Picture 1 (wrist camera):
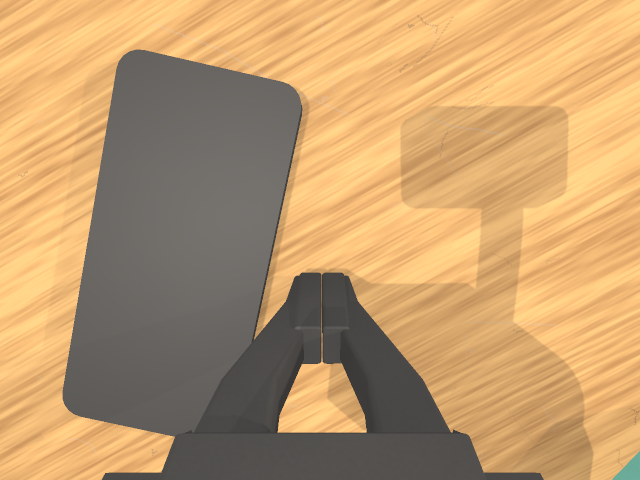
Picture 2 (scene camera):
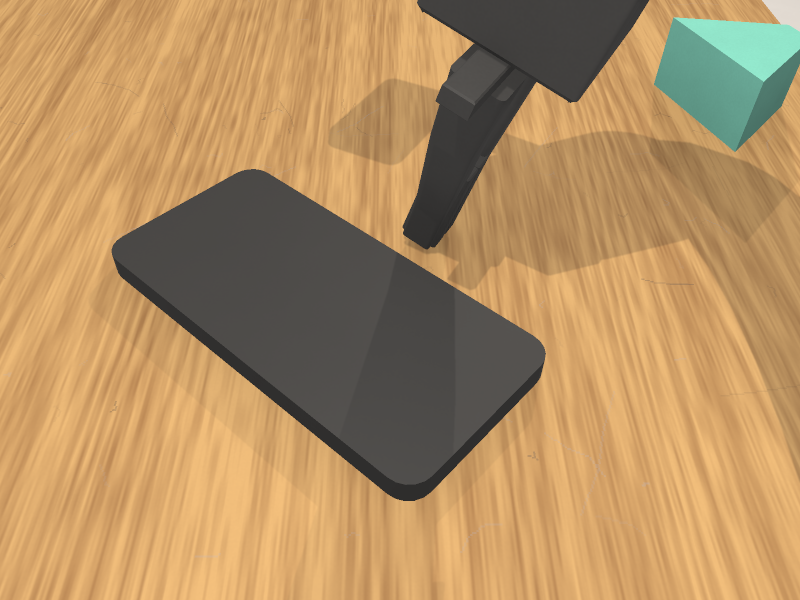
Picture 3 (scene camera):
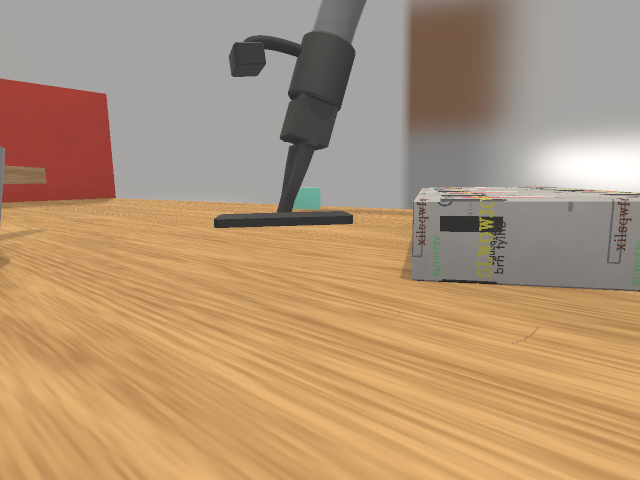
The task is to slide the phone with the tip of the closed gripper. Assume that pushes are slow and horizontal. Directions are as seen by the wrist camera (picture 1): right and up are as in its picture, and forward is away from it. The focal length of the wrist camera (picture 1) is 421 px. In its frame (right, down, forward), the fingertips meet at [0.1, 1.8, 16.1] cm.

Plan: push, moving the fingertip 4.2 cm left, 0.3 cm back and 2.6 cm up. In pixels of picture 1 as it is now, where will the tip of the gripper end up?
[209, 218]

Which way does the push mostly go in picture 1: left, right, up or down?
left

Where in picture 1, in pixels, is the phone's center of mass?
[181, 254]

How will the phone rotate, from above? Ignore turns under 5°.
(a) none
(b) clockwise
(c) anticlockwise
c
